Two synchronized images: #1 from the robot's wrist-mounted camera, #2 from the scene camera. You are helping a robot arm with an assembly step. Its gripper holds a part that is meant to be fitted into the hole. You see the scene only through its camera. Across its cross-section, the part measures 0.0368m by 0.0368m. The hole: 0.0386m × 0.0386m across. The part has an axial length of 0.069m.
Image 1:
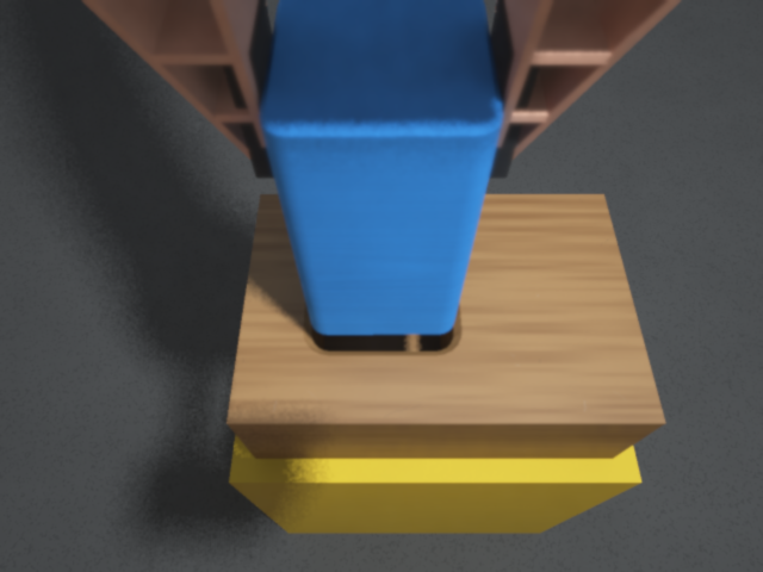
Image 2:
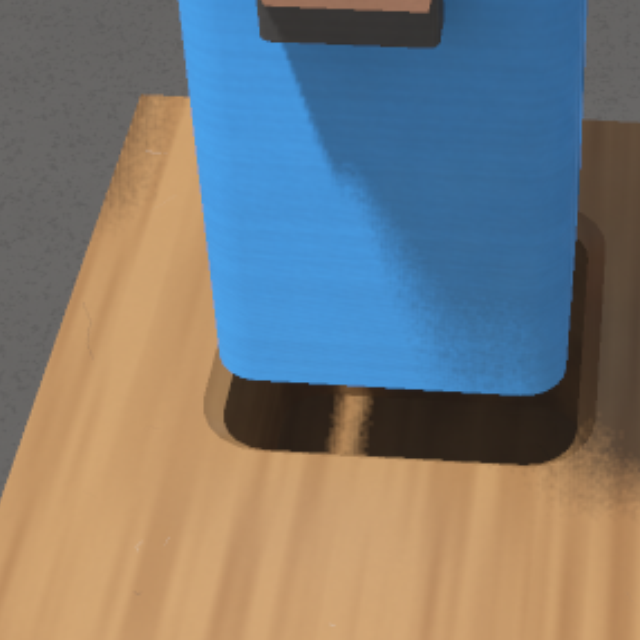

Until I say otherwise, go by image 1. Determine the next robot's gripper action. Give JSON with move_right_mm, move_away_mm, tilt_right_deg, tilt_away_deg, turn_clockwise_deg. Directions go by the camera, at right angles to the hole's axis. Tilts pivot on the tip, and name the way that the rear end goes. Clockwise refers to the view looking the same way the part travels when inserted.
{"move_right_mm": 0.0, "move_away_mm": 0.5, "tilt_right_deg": 0, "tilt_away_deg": 0, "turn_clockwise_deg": 0}

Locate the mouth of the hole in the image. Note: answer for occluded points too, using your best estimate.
(382, 285)

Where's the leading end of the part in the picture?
(382, 274)

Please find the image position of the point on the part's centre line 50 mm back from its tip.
(381, 136)

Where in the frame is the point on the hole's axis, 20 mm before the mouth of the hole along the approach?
(382, 244)

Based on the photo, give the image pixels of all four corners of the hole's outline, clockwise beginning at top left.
(317, 230), (446, 230), (456, 348), (309, 348)

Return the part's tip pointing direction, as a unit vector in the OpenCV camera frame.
[0.01, 0.51, 0.86]

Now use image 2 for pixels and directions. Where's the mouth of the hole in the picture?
(413, 318)

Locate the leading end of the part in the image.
(407, 275)

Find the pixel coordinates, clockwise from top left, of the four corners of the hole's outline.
(272, 198), (590, 217), (574, 455), (213, 434)

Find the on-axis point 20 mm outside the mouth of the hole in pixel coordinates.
(409, 184)

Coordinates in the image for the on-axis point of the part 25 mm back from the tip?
(402, 97)

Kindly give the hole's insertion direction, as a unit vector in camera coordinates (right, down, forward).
[-0.03, 0.75, 0.66]

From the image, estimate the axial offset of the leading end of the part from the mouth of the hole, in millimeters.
6.7 mm

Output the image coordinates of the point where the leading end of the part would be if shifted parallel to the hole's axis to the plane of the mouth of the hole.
(409, 318)

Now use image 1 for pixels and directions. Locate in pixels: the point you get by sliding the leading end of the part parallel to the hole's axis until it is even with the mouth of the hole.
(382, 287)
